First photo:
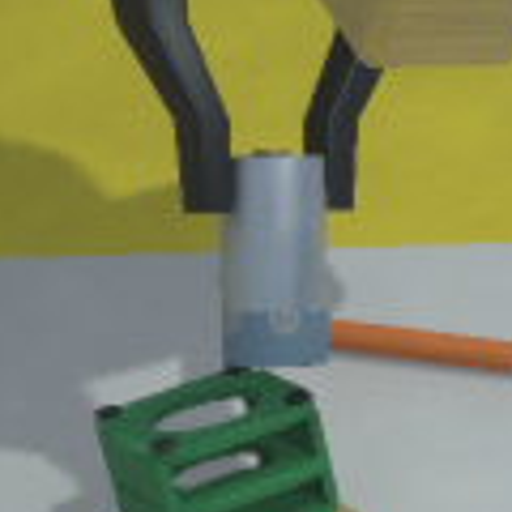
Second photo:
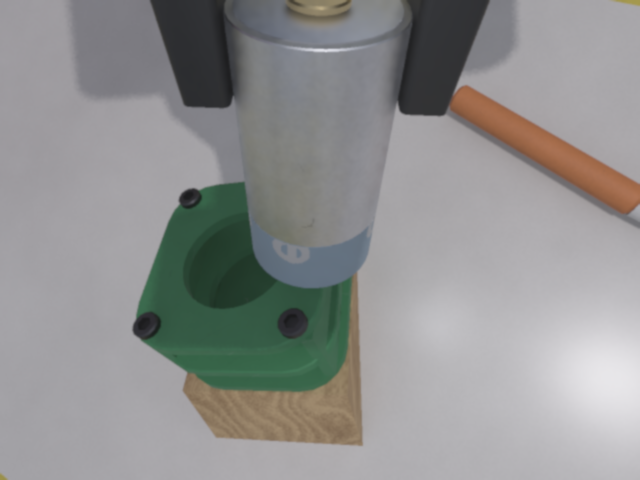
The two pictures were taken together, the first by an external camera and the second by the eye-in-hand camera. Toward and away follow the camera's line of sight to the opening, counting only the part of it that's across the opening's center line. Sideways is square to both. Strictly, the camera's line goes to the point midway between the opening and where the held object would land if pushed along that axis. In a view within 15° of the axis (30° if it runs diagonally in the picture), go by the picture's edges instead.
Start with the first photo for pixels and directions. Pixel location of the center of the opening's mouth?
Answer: [205, 409]
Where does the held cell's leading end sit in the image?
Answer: [276, 363]
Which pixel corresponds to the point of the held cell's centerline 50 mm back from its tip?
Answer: [270, 155]
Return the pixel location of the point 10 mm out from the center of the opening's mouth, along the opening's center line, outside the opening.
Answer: [195, 370]
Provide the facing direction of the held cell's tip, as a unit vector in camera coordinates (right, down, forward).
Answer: [0.01, 0.98, 0.21]
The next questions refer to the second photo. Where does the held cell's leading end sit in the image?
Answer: [311, 241]
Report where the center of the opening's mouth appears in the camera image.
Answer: [235, 257]
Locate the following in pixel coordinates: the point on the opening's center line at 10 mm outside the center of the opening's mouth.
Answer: [218, 233]
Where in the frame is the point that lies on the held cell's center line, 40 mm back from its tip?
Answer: [316, 72]
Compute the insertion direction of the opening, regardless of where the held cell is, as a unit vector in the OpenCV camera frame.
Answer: [0.24, 0.57, 0.79]
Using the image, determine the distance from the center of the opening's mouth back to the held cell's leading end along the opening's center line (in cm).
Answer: 0.49 cm
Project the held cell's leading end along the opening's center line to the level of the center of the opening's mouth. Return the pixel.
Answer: [316, 252]
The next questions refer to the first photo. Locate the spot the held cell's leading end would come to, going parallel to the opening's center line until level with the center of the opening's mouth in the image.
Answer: [280, 382]
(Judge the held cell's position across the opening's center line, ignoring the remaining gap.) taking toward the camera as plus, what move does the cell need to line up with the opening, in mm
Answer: +6.7 mm
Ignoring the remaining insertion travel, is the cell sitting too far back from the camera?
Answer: Yes.
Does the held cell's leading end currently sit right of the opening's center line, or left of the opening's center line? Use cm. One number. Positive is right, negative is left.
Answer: 1.96
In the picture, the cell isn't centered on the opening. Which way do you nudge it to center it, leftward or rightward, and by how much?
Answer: Leftward, 19.6 mm
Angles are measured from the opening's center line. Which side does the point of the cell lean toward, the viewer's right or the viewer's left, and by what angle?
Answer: The viewer's left, 12°
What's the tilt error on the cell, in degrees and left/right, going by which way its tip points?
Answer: 12° left
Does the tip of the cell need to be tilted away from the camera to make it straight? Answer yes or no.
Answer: yes
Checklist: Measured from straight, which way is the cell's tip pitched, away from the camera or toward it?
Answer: The tip is pitched 11° toward the camera.
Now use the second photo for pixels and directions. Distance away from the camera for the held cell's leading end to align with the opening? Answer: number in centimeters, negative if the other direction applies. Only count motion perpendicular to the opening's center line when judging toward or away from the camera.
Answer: 1.17
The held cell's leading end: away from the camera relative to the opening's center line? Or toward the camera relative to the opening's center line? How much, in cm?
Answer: Toward, 1.17 cm
